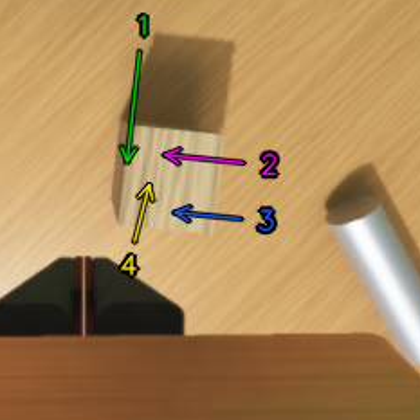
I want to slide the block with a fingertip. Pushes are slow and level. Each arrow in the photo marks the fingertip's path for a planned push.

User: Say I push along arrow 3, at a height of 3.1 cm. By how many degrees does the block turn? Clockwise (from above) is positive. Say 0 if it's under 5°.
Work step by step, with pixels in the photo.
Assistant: The push goes from [241, 218] to [175, 212].
In the photo, it goes mostly left.
The center of mass is at [161, 170].
The push's line passes below the center of mass.
Pushing left, below the center of mass, turns it clockwise.
Answer: 28
